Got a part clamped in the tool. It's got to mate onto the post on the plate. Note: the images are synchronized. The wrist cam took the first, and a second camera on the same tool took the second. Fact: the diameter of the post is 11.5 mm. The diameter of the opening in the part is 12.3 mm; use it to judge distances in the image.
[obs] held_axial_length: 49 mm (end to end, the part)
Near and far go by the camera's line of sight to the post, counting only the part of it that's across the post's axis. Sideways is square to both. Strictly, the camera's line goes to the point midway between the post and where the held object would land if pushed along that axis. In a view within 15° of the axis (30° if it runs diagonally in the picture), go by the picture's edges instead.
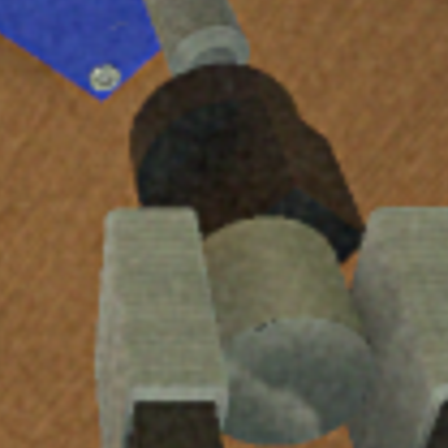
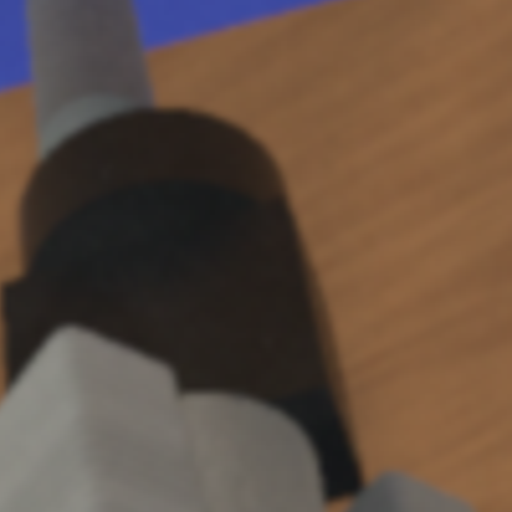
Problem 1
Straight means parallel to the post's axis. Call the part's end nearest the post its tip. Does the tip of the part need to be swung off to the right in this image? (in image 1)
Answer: No.
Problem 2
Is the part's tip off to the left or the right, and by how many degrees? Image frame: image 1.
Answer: The right, 2°
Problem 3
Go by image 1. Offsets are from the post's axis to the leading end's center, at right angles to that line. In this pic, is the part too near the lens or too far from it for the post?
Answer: Too far
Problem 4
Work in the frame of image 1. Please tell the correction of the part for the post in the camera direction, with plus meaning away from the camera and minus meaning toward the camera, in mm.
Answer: -1.3 mm
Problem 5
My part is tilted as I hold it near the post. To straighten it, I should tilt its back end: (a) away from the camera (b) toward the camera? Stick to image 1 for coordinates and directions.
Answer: a
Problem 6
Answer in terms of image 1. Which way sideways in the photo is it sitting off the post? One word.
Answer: left
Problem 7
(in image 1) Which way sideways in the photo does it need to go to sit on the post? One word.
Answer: right
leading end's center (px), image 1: (213, 138)
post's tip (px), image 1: (213, 68)
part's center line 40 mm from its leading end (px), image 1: (271, 330)
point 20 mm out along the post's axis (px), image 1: (252, 163)
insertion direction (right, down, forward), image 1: [-0.14, -0.72, 0.67]
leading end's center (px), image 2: (153, 214)
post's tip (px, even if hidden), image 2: (103, 161)
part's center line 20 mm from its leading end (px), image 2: (177, 377)
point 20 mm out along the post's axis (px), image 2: (118, 272)
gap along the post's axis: 11.7 mm
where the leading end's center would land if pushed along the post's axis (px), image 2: (142, 153)
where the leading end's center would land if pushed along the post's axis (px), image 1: (193, 84)
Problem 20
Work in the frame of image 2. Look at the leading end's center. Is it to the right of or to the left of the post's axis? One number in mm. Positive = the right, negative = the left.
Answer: 3.7
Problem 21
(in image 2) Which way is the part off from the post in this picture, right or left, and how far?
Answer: Right, 3.7 mm
